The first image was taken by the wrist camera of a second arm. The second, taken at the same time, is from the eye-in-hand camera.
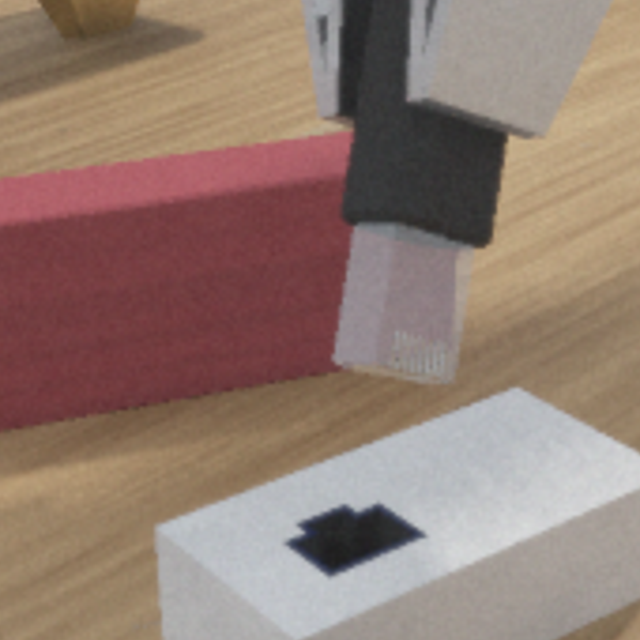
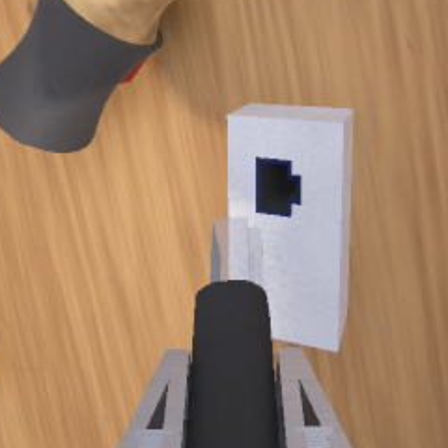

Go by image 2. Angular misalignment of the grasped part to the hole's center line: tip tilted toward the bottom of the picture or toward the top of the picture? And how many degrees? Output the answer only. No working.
26 degrees up
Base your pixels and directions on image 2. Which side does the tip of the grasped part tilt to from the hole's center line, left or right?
Left
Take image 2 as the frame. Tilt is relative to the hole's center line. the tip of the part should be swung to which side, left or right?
right
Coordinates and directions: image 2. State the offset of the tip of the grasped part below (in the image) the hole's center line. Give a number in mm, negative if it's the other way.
3
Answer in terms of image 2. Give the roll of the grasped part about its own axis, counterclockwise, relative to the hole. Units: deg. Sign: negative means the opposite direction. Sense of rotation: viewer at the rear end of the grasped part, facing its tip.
2
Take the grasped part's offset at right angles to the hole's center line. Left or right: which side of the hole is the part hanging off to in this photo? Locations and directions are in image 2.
left
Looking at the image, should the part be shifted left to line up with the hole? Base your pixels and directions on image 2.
No
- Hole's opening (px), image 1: (355, 539)
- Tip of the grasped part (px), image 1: (393, 373)
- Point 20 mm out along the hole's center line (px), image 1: (356, 381)
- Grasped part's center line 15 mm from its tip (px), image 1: (415, 234)
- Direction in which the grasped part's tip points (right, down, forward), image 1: [-0.15, 0.99, 0.00]
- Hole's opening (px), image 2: (273, 187)
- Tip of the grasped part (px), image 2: (233, 236)
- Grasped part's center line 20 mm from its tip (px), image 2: (233, 334)
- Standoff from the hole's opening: 21 mm
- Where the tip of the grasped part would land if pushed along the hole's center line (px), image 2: (264, 199)
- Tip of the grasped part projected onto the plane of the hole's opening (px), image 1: (390, 537)
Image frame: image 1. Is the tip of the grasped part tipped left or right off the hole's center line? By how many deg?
8 degrees left
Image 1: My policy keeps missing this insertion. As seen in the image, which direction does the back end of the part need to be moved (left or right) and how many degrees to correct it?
Left, 8 degrees
